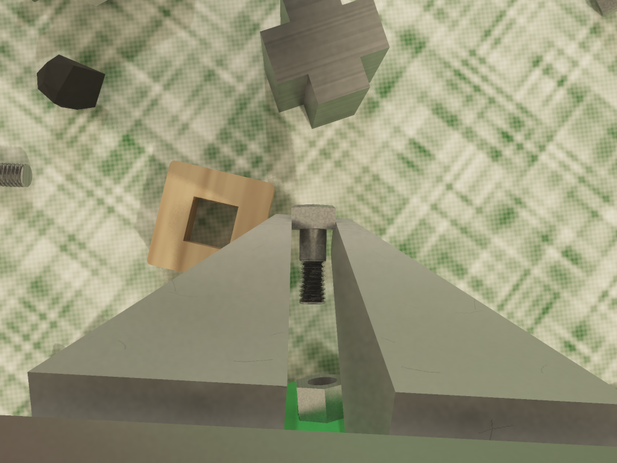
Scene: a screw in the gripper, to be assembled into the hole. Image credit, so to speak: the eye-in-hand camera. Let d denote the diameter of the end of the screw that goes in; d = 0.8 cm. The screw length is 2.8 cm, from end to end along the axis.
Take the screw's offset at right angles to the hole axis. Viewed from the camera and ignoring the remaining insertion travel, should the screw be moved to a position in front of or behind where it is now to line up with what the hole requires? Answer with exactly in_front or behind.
in_front

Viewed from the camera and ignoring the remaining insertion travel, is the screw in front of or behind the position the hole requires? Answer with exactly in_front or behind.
behind

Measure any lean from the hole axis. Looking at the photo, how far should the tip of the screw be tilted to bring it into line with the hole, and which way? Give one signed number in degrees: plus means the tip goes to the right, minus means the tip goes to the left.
5°

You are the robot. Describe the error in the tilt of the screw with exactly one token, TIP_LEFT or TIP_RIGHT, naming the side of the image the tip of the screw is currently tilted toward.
TIP_LEFT

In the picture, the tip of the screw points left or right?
left

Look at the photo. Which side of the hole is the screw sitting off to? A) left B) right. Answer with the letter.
A

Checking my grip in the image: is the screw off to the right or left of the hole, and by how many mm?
Left, 1.1 mm

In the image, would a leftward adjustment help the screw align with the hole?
No
